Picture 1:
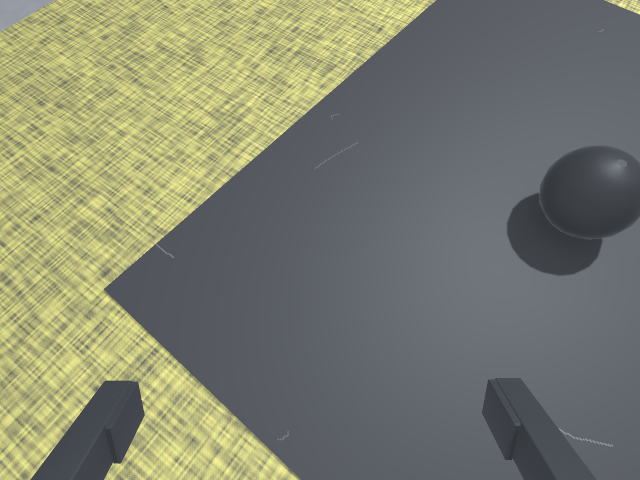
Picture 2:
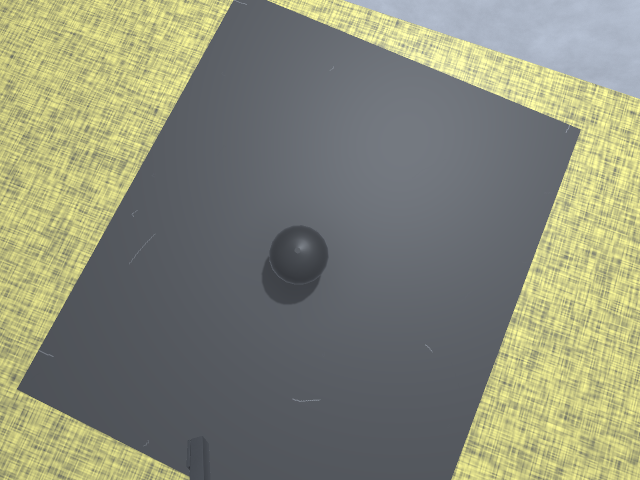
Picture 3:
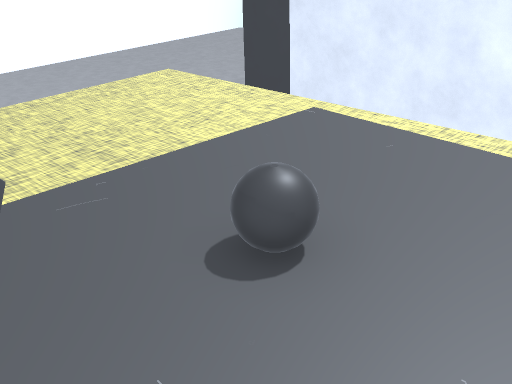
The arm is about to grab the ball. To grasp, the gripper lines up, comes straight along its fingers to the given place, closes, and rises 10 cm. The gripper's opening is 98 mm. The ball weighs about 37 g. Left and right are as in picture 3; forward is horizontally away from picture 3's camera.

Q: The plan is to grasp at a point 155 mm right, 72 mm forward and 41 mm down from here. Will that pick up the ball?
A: No.
